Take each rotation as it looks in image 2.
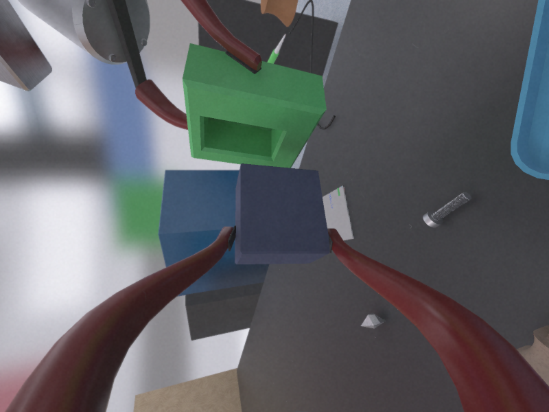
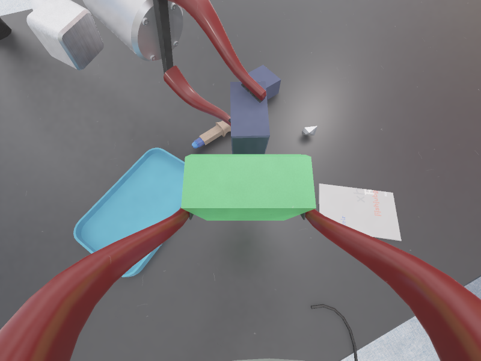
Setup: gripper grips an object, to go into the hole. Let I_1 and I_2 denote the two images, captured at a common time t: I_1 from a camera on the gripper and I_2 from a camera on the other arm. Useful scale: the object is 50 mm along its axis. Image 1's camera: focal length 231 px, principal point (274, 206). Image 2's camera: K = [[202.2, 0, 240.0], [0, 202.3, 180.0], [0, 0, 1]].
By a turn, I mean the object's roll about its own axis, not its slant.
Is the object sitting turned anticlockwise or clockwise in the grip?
anticlockwise
